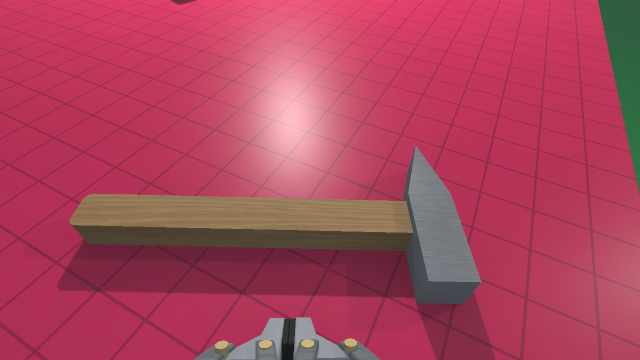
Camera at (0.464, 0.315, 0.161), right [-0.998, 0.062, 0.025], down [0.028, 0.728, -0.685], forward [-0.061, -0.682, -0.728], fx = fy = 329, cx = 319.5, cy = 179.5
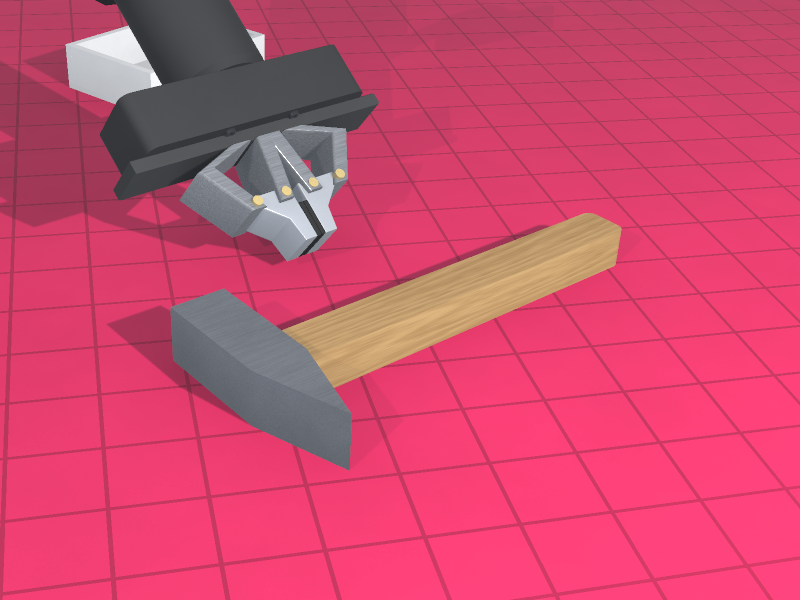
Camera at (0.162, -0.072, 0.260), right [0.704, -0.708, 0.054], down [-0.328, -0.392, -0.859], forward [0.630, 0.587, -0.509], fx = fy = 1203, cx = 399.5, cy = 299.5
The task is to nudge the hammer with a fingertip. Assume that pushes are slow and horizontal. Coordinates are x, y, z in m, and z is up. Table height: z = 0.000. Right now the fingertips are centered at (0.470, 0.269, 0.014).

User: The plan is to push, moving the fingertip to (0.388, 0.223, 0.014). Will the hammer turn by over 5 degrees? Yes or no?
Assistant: Yes
